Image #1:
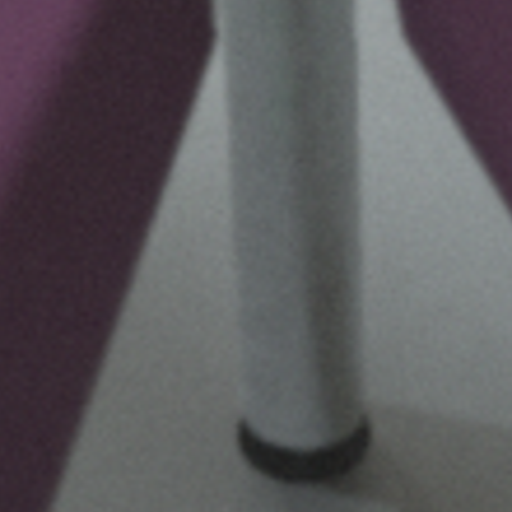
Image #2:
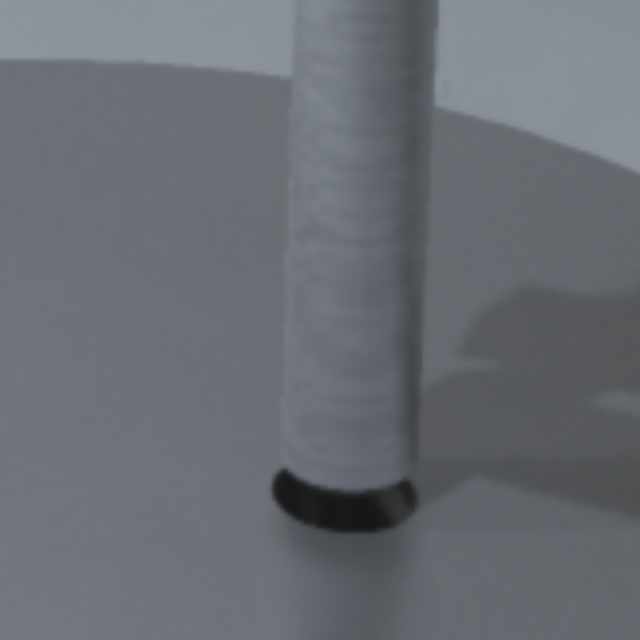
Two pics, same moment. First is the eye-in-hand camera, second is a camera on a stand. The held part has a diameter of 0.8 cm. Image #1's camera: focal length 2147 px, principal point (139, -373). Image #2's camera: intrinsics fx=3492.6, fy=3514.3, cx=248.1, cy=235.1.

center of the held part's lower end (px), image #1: (303, 414)
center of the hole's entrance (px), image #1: (303, 432)
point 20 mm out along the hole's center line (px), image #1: (288, 186)
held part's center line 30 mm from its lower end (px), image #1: (289, 9)
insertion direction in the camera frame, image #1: [0.08, 0.91, 0.41]
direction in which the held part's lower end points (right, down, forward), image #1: [0.06, 0.94, 0.35]
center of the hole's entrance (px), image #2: (344, 493)
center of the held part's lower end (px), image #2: (349, 469)
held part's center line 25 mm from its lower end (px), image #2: (363, 75)
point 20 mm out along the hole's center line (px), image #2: (376, 191)
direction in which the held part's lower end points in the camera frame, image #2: [-0.02, 0.91, 0.42]
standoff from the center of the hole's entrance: 1.7 mm
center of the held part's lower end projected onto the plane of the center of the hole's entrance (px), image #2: (347, 493)
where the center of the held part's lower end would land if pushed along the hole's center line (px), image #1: (304, 434)
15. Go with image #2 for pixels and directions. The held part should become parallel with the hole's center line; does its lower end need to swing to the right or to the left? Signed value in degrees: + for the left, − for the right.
3.4
